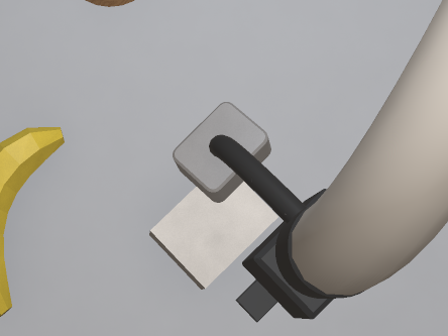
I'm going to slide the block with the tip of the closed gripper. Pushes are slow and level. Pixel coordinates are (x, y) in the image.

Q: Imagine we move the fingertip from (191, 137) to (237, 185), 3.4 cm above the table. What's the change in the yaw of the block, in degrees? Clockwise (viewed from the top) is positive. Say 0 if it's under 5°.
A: 21
